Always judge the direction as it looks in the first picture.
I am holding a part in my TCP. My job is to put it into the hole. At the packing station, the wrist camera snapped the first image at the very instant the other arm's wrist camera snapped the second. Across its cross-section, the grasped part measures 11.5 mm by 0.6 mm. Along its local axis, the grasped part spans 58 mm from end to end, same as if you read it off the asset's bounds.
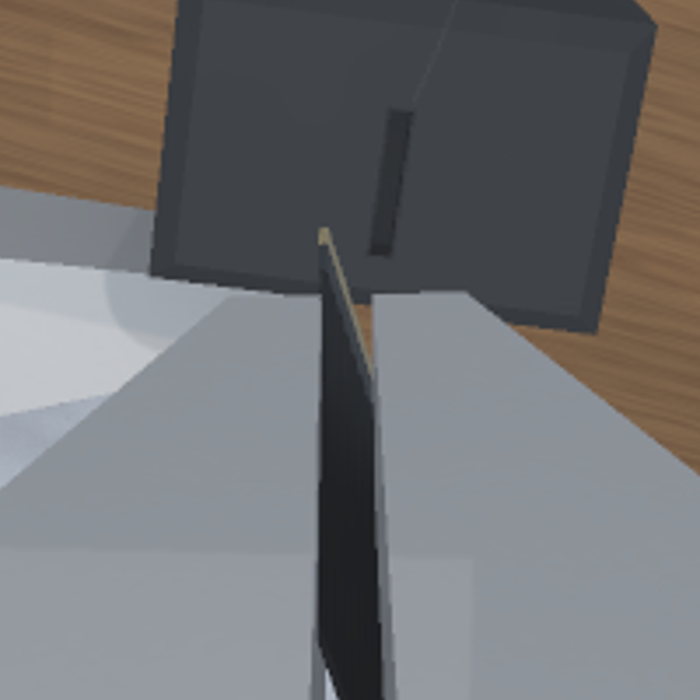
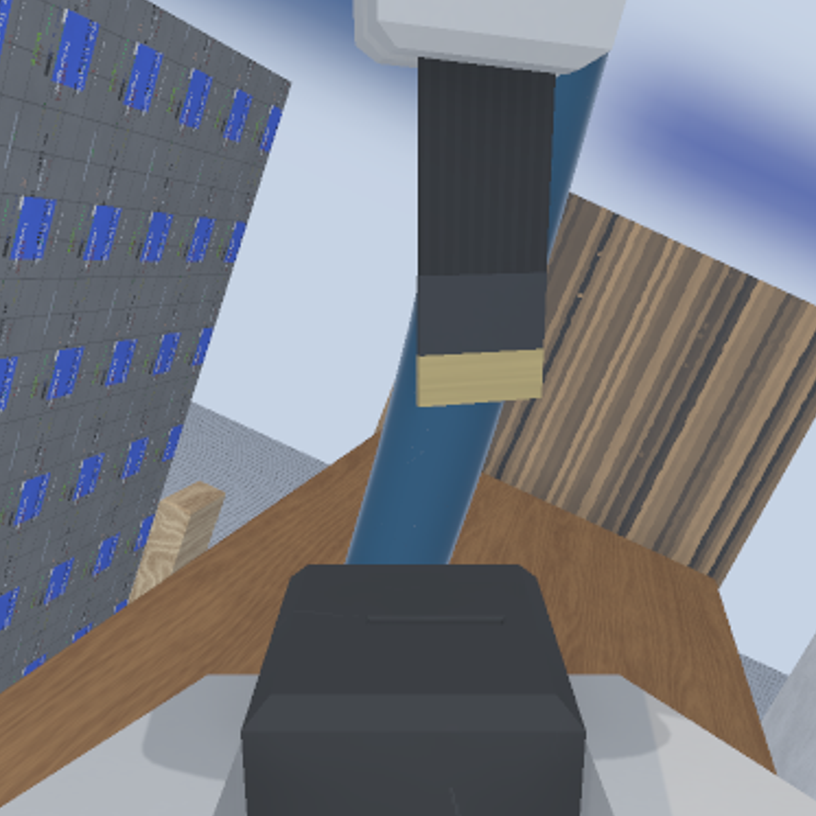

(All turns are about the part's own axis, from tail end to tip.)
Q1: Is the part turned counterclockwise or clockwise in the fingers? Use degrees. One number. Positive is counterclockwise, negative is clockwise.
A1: 16

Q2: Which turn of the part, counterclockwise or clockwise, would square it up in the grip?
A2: Clockwise
